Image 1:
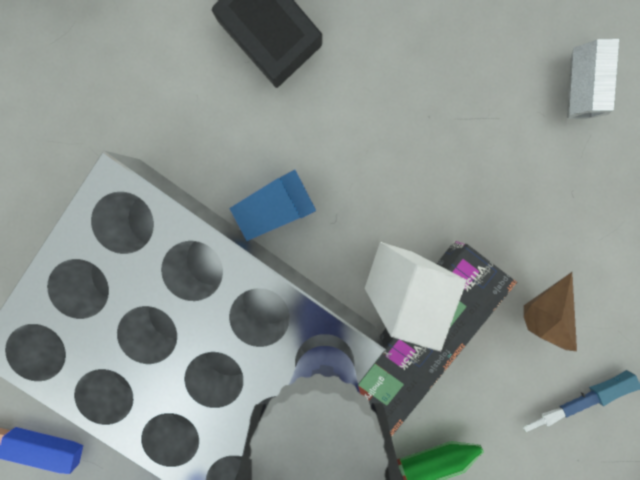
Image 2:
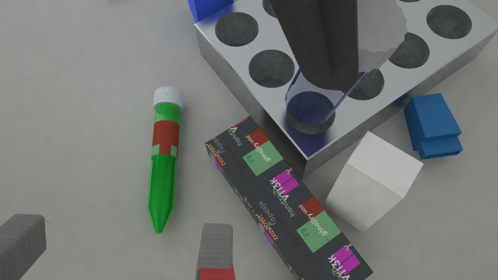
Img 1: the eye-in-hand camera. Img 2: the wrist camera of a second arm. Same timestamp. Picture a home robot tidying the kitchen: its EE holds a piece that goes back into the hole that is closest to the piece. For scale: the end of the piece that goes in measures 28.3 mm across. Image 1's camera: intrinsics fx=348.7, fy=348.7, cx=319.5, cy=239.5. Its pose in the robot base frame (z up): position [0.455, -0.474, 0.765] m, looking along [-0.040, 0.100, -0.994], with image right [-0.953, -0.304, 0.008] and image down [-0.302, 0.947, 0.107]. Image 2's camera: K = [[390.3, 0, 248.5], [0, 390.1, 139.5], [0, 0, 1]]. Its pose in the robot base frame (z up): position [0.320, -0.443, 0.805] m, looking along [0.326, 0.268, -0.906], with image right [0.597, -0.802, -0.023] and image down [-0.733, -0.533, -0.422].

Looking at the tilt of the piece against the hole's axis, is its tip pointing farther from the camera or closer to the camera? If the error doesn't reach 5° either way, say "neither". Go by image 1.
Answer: farther
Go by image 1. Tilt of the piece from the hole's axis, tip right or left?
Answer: right
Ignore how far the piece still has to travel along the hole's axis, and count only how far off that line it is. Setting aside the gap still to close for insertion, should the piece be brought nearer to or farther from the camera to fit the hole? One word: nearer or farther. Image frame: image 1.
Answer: nearer
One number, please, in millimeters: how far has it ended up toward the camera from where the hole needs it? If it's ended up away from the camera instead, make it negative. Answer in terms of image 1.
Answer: -2.3 mm
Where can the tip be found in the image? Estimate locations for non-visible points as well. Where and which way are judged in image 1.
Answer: [325, 376]
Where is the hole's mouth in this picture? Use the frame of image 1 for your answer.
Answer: [324, 363]
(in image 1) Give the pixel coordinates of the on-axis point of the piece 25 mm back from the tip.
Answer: [323, 395]
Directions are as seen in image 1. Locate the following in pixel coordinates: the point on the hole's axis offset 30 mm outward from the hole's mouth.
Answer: [326, 397]
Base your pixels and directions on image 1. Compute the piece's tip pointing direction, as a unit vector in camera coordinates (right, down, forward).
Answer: [0.04, 0.09, 0.99]
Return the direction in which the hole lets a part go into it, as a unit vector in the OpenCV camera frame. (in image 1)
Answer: [-0.01, -0.11, 0.99]
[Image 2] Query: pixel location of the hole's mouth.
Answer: [310, 112]
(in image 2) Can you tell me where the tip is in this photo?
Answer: [308, 103]
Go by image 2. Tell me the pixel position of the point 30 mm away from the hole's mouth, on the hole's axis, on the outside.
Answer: [317, 84]
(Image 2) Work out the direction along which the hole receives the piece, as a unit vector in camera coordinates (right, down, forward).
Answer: [0.02, 0.42, 0.91]
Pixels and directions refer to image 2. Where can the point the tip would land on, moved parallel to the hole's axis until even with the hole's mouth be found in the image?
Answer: [306, 111]
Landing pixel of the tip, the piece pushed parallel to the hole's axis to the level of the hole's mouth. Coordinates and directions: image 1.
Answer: [324, 367]
